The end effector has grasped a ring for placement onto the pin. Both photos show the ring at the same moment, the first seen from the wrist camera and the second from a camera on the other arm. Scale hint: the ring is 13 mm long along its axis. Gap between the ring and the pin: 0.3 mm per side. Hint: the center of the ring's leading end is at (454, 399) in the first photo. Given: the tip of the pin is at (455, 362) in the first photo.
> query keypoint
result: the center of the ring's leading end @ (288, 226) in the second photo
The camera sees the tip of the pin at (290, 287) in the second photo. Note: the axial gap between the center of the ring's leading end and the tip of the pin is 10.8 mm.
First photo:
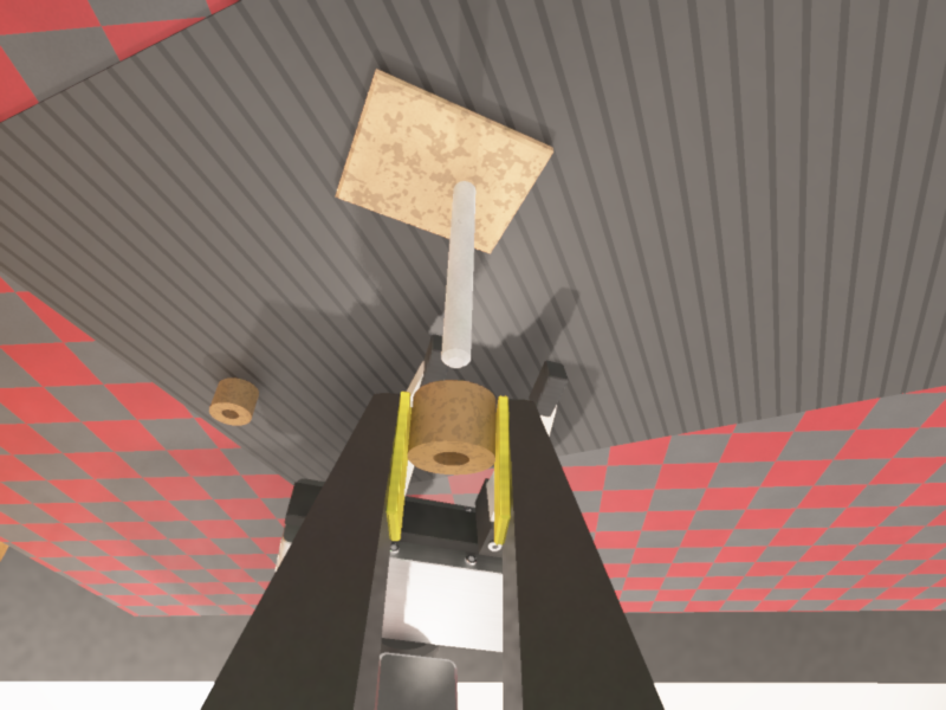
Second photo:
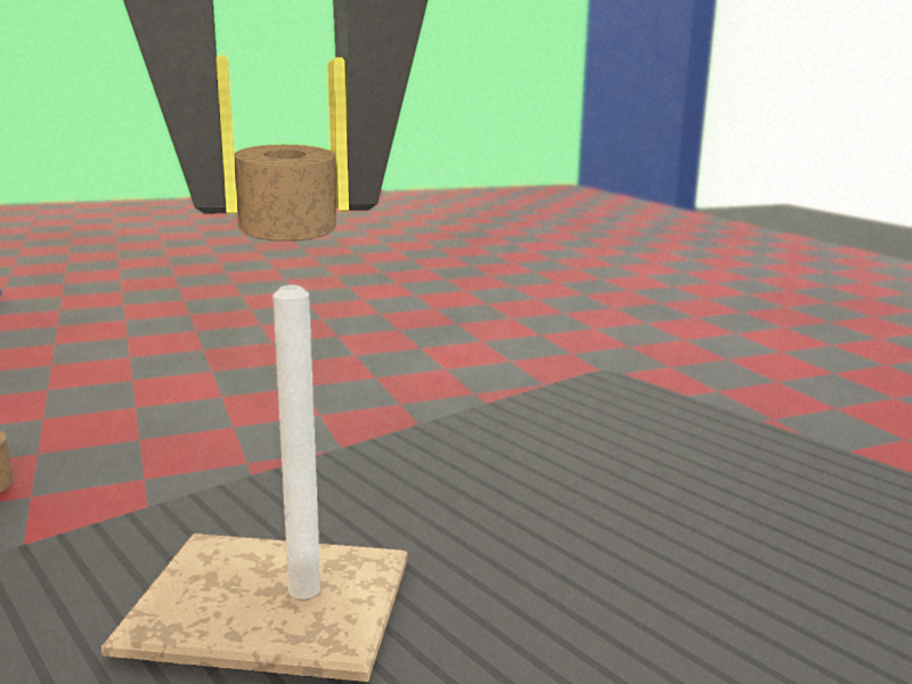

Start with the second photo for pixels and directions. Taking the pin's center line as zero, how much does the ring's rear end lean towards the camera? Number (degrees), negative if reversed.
8

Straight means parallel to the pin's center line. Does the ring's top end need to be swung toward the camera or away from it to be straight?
The top end needs to be swung away from the camera.

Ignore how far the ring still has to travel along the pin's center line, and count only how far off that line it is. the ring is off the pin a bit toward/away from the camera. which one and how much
away, 1 mm

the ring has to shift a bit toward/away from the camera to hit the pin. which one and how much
toward, 1 mm
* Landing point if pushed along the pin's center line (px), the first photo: (456, 359)
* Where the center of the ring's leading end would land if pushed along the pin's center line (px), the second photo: (290, 285)
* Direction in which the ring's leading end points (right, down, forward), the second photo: [-0.05, 0.91, 0.42]
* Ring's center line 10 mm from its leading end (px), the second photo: (285, 171)
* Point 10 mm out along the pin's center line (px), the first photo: (453, 400)

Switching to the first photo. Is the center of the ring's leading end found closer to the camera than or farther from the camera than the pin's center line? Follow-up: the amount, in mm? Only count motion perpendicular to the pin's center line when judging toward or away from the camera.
1 mm closer

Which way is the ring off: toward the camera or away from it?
Toward the camera, 1 mm.
